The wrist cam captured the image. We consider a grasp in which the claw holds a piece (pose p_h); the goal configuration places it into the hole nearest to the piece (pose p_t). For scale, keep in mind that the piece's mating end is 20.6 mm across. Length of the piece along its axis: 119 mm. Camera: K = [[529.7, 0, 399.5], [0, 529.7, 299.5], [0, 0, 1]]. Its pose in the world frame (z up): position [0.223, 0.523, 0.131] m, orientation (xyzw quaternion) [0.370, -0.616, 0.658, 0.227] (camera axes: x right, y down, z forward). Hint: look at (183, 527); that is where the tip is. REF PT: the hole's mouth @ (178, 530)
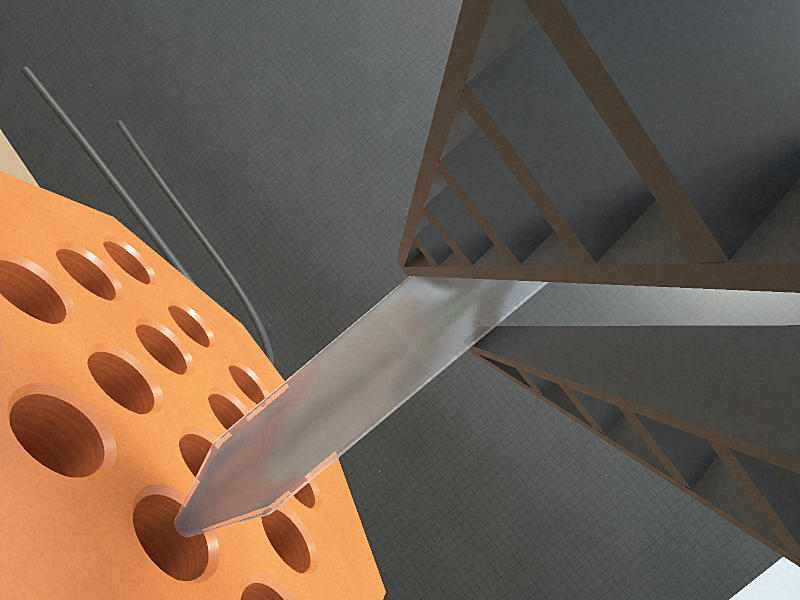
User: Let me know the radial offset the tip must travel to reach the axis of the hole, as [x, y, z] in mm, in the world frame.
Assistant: [0.0, 0.0, 0.0]

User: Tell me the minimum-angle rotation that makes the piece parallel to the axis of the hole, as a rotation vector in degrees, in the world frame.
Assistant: [0, 0, 0]

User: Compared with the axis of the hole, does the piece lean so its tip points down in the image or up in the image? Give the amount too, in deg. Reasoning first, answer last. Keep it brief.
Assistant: Tip at (183, 527)
50 mm back along its center line: (351, 385)
If it were straight, that would be at (351, 386)
The difference has a component of 0.8 px up in the image
At about 4.49 px/mm, that's 0.8 / 4.49 = 0.2 mm
Its tail end leans asin(0.2 / 50) = 0° that way
So: 0°

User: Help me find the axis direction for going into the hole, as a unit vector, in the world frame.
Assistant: [0.00, 0.00, -1.00]

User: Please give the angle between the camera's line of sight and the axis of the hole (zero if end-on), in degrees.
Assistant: 57

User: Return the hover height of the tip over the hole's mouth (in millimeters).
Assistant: 1.4

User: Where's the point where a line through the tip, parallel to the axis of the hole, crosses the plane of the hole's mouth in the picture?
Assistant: (178, 530)
